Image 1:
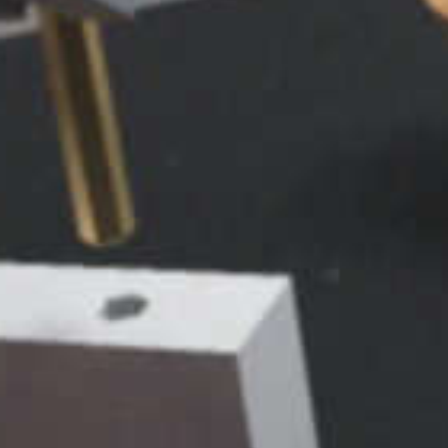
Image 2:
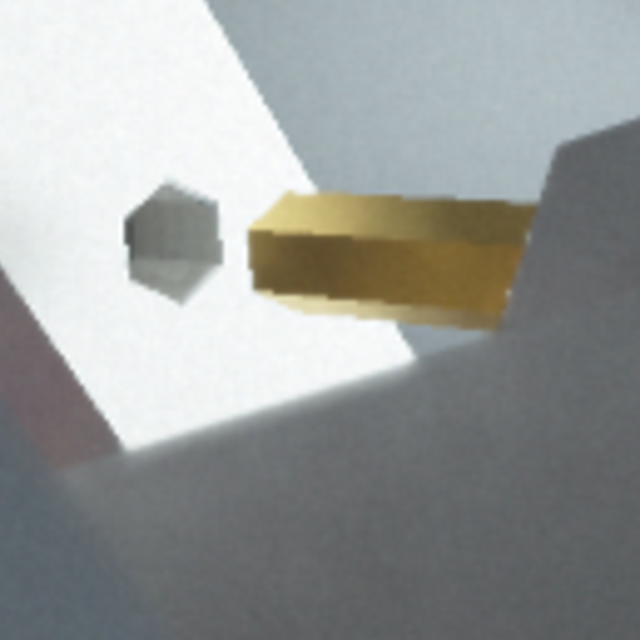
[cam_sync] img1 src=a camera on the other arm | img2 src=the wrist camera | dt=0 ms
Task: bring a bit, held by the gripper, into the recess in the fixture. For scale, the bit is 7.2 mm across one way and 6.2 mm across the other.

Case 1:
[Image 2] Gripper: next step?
It's lined up and straight, so push it straight in.
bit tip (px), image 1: (108, 235)
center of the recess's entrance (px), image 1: (121, 307)
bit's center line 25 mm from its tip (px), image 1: (75, 61)
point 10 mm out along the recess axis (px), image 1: (109, 240)
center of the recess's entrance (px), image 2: (173, 242)
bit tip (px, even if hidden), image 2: (286, 251)
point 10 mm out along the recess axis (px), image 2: (278, 250)
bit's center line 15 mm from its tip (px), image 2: (463, 264)
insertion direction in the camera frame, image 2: [-0.79, -0.04, 0.61]
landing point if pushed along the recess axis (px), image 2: (174, 242)
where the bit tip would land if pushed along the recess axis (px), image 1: (121, 307)
